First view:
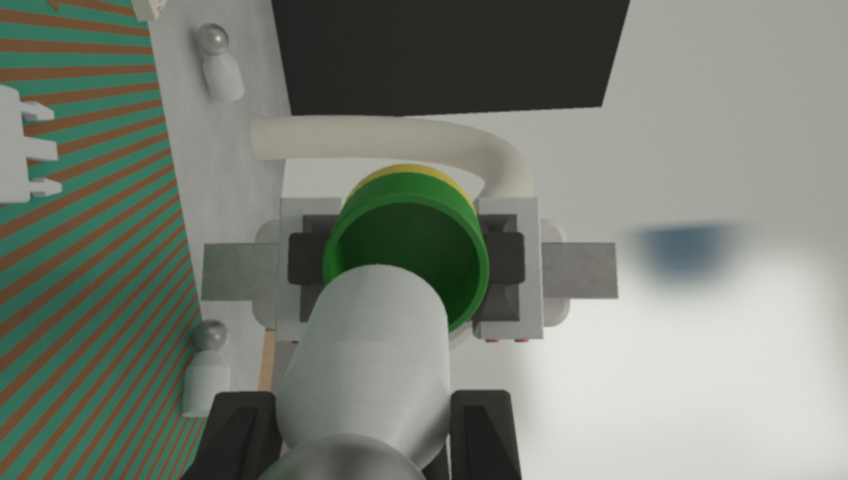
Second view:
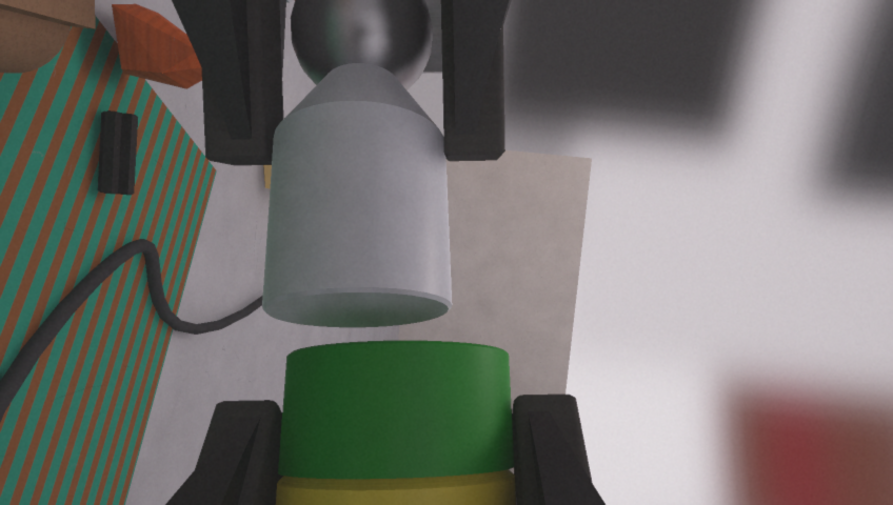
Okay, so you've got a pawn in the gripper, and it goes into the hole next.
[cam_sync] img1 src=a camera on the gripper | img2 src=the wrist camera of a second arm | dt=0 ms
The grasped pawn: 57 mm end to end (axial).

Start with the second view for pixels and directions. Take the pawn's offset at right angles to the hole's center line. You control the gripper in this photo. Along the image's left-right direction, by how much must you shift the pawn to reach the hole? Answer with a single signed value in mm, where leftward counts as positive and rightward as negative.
-6 mm
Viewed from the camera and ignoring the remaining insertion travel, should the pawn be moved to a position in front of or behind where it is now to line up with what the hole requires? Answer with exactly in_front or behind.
behind
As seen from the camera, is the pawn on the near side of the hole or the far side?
near
